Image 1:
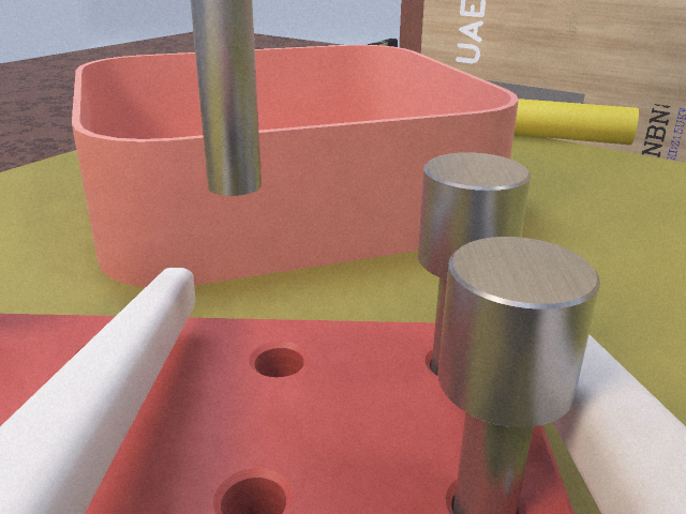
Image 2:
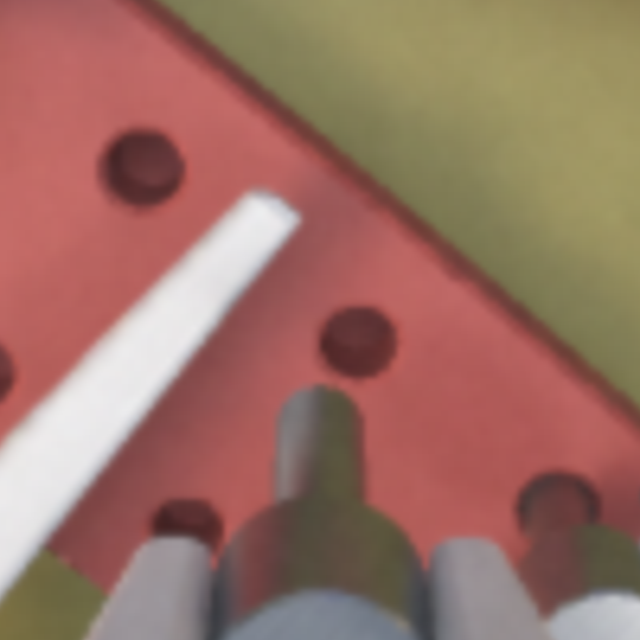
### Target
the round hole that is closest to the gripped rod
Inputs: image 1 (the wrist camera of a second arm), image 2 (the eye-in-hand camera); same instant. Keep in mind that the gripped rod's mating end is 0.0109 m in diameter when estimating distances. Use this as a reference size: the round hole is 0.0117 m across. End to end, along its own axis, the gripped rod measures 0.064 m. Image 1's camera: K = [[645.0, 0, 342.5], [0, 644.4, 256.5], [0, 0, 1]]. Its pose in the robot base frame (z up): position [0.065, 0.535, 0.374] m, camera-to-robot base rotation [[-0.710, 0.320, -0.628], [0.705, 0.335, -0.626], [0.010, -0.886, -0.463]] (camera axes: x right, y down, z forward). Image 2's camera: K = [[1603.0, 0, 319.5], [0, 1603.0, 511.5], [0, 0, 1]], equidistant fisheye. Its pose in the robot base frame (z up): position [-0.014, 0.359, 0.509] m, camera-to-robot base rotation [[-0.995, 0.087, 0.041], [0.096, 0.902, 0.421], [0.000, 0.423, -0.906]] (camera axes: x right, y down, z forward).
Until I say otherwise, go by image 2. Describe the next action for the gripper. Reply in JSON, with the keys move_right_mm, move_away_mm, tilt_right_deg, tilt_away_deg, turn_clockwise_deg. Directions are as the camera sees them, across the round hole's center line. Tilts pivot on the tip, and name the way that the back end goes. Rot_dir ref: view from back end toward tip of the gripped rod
{"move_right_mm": 5.8, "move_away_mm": 4.7, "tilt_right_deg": 0, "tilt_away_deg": 0, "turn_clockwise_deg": 0}
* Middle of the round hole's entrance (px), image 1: (279, 358)
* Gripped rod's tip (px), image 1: (234, 185)
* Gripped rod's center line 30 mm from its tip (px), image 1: (223, 31)
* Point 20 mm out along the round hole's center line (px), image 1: (275, 285)
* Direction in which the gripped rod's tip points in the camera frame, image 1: [-0.01, 0.89, 0.46]
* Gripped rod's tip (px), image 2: (320, 426)
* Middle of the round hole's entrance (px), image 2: (359, 345)
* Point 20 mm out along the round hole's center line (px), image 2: (363, 393)
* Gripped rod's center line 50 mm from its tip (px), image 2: (320, 623)
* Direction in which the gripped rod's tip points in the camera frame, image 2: [0.00, -0.42, 0.91]
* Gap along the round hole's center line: 43.4 mm
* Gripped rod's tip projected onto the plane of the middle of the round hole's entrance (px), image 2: (320, 317)
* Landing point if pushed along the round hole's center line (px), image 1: (247, 358)
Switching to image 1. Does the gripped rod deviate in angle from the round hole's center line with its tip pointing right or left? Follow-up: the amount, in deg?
0 degrees
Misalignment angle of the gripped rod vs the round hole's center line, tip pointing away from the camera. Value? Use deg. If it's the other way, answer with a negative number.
0
